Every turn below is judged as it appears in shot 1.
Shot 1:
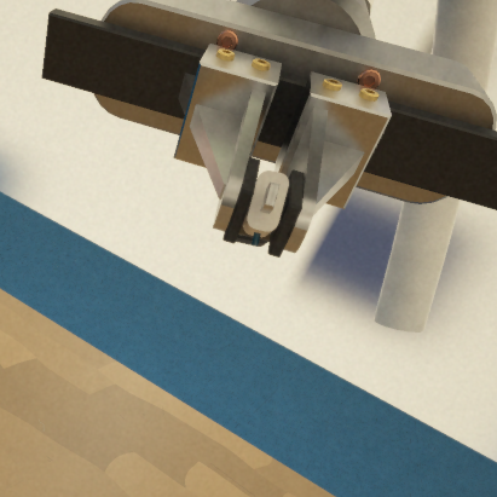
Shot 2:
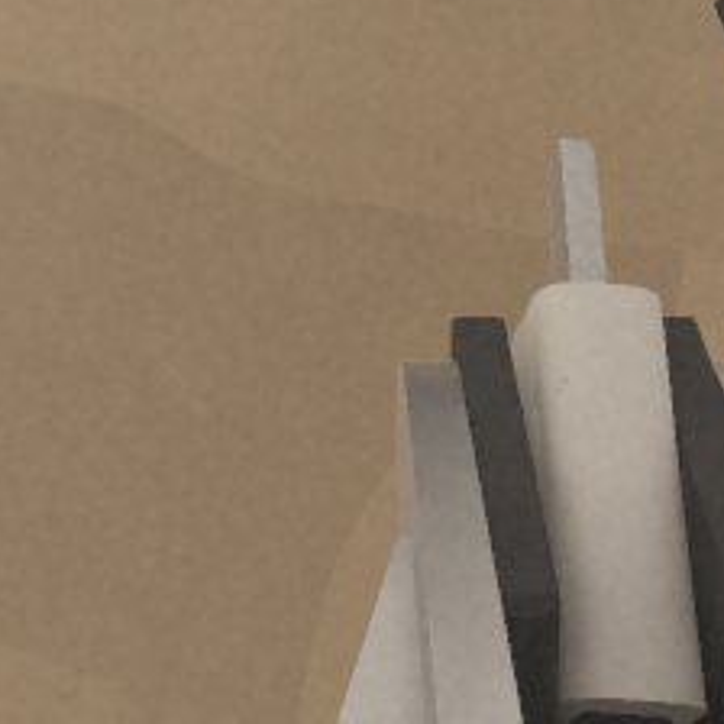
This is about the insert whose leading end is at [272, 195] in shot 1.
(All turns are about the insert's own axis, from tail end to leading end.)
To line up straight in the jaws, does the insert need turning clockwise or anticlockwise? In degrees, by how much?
4° clockwise
